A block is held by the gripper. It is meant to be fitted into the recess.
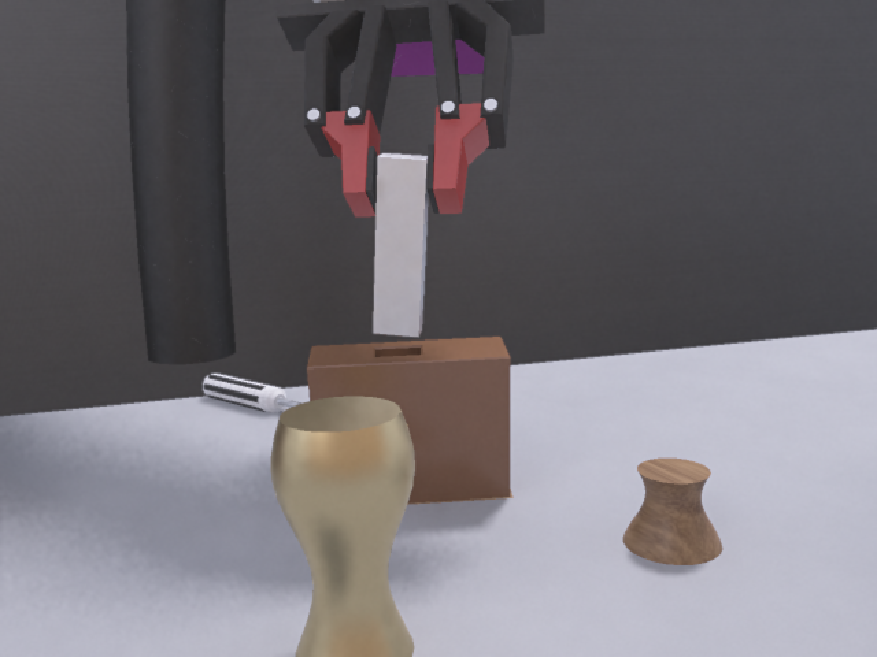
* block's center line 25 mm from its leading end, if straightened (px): x=395, y=267
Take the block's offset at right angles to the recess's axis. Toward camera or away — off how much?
8.3 mm toward the camera.
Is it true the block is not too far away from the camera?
Yes
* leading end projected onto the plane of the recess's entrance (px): x=399, y=358
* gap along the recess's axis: 10.8 mm
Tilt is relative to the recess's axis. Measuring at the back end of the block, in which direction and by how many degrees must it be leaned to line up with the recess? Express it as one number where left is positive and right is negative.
+4°
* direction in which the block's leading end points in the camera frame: [-0.05, 0.94, 0.33]
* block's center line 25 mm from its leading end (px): x=400, y=268
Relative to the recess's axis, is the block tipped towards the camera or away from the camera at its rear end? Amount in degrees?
1 deg towards
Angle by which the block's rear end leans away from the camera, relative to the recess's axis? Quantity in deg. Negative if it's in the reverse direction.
-1
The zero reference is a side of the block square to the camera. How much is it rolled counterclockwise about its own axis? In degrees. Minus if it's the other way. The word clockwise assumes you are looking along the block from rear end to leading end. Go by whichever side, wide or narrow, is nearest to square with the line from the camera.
-9
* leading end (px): x=397, y=331
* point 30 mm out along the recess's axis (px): x=395, y=277
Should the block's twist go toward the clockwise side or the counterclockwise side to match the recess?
counterclockwise
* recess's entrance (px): x=398, y=350
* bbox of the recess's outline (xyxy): [375, 345, 421, 356]
